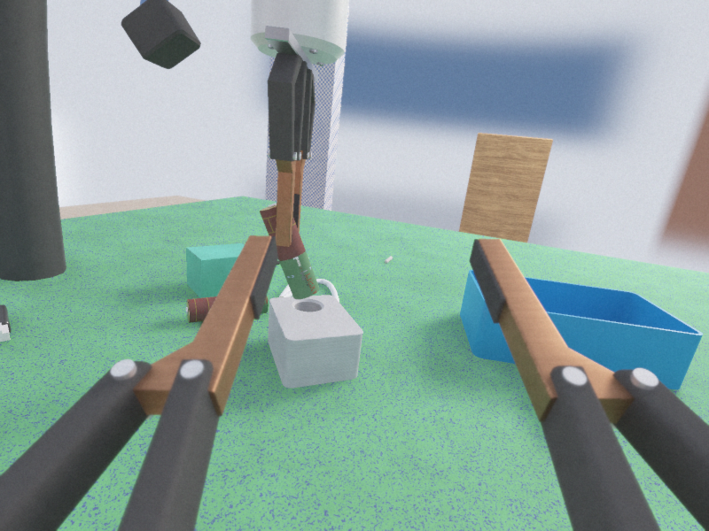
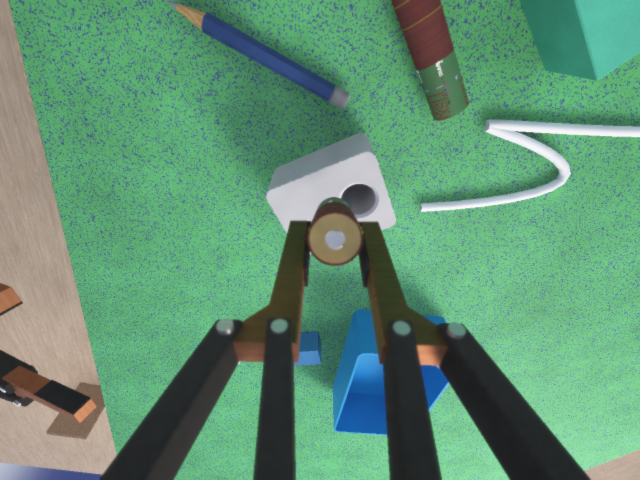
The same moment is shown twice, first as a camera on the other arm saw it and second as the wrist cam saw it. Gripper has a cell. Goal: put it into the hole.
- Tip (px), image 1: (306, 293)
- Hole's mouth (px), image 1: (308, 305)
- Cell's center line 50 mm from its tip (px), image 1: (283, 232)
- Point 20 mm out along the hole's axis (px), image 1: (309, 282)
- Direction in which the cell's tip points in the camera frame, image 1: [0.30, 0.91, 0.30]
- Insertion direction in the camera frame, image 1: [-0.10, 0.95, 0.30]
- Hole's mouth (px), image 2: (358, 201)
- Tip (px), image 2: (333, 214)
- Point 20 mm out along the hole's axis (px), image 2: (361, 217)
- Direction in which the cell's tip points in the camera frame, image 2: [0.04, -0.22, 0.97]
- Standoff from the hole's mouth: 16.9 mm
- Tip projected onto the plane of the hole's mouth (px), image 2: (333, 201)
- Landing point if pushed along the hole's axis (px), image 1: (305, 313)
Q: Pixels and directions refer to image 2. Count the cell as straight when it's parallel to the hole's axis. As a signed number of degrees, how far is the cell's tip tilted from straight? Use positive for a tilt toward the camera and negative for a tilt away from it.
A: -23.4°
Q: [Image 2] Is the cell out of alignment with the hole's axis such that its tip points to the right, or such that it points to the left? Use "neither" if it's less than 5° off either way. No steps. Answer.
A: neither
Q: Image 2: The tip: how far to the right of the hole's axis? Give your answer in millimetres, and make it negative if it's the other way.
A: -16.3
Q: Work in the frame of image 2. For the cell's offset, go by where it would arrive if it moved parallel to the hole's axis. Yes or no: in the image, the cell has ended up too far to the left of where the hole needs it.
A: Yes
